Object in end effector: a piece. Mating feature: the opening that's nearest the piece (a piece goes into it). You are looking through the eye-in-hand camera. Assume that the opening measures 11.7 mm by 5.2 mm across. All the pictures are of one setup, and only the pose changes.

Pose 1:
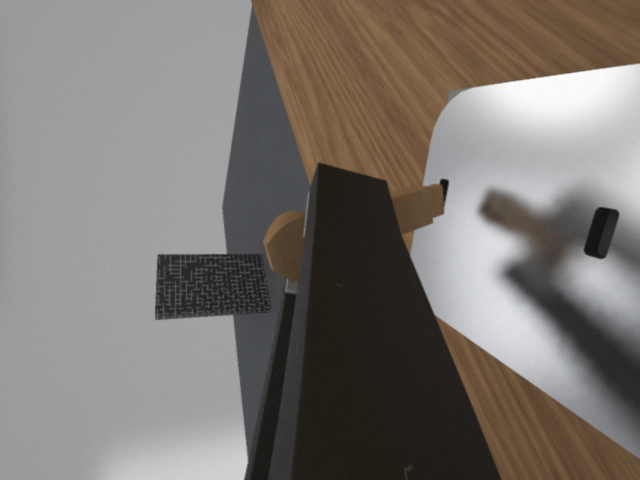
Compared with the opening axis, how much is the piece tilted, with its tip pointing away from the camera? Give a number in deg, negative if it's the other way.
-2
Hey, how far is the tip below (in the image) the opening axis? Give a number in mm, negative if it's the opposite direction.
1
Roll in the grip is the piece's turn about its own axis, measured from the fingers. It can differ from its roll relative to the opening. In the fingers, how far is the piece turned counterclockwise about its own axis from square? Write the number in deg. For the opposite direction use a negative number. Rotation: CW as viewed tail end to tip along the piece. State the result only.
30

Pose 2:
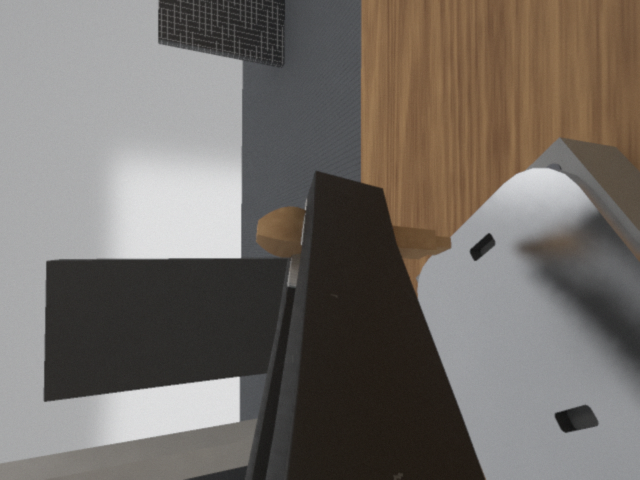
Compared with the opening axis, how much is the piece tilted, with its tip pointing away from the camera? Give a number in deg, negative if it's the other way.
-11
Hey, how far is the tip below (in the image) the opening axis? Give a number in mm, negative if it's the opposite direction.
0
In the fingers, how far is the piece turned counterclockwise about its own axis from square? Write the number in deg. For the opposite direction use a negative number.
-31

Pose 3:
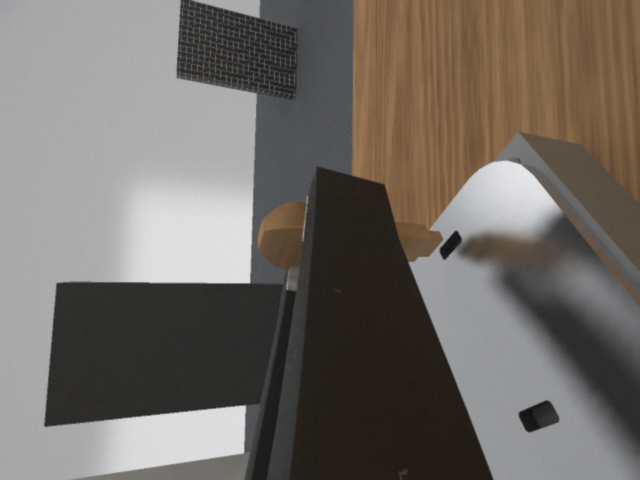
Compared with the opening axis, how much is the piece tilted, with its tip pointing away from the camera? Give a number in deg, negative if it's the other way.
0
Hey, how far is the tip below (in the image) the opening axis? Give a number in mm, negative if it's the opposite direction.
0
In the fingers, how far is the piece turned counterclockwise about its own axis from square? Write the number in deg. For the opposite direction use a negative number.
-7

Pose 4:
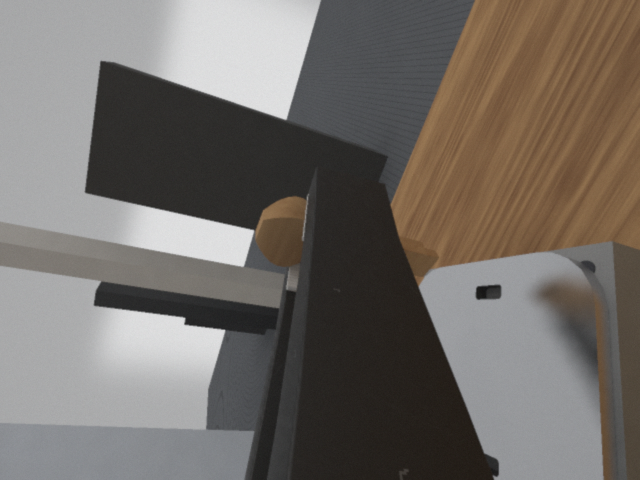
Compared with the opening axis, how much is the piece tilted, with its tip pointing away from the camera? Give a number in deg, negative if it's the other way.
0
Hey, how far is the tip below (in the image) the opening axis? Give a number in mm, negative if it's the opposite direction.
-5
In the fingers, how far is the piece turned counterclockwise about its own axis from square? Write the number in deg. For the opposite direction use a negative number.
1

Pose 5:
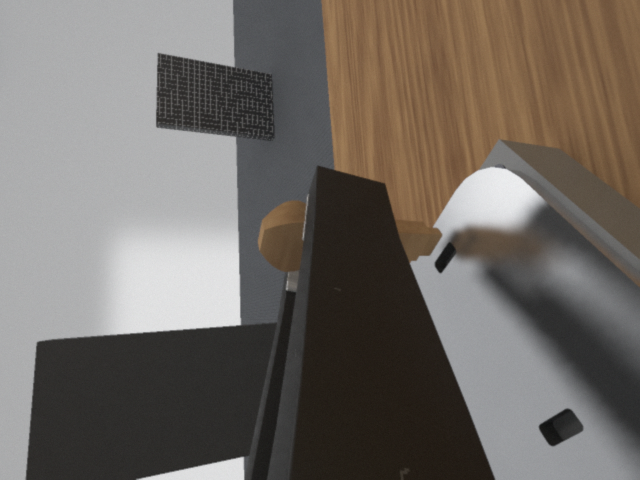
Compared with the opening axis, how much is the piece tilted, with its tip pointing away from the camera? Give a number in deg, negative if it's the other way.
-1
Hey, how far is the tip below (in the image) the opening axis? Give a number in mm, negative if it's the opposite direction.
-5
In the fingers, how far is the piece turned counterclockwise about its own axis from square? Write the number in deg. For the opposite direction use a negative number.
2
